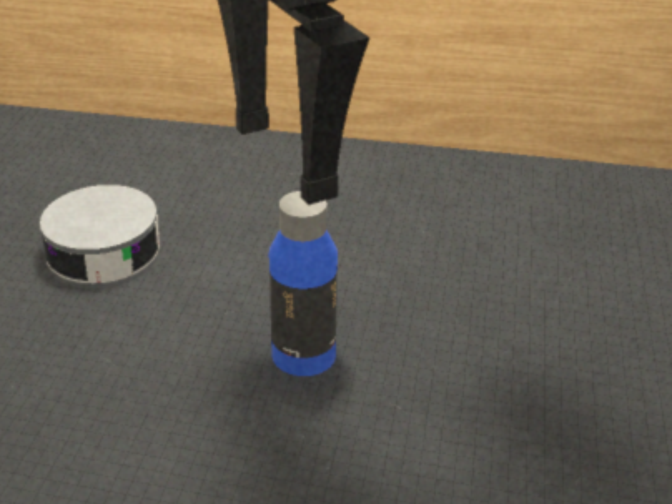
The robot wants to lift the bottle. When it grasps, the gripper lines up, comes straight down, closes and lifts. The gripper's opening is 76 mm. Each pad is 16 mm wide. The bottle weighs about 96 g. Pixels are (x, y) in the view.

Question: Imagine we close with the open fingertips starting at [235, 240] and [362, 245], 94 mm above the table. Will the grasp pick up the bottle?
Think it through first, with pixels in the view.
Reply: Way in: clear.
The fingers overlap it by 22 mm from their tips.
Width at the pads: 29 mm
Once gripped, the pads press on it about 25° from head-on.
Weight: about 96 g
Center of mass: [303, 291], 8 mm horizontally from the middle of where it's gripped
The pads can hold that.
Answer: Yes
